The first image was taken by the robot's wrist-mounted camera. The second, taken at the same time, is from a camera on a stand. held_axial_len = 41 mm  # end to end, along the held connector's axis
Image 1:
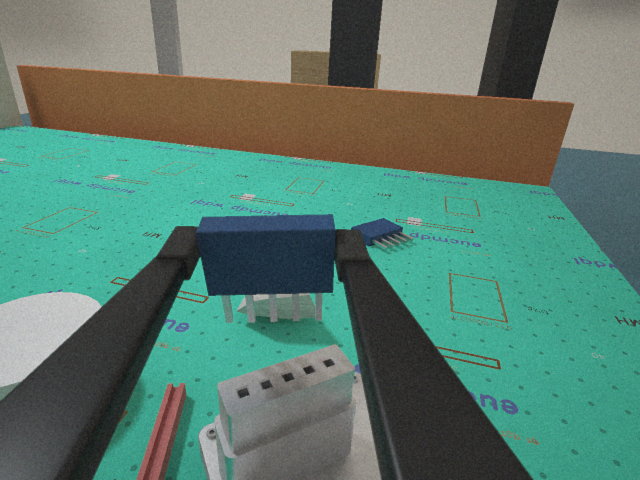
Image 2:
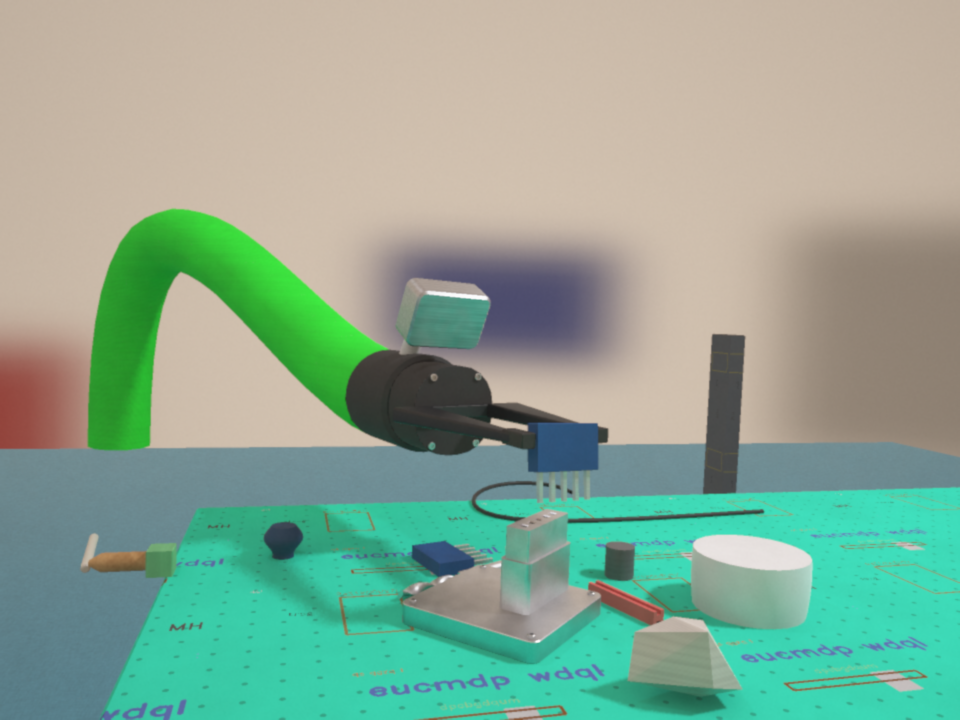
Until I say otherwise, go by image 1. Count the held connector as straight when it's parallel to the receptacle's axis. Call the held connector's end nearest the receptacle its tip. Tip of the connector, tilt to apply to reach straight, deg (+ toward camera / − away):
8°
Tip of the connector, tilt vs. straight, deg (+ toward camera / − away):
-8°
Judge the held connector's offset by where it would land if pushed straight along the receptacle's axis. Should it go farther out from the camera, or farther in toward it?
Farther in toward the camera, 14.5 mm.
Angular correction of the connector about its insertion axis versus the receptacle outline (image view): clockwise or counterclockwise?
counterclockwise
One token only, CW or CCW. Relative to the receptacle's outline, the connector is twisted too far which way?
CW
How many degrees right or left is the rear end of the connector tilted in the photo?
3° left.
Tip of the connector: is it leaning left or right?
Right.
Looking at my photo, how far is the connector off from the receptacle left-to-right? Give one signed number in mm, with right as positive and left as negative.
-5.1 mm
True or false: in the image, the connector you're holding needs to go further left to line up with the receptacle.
False
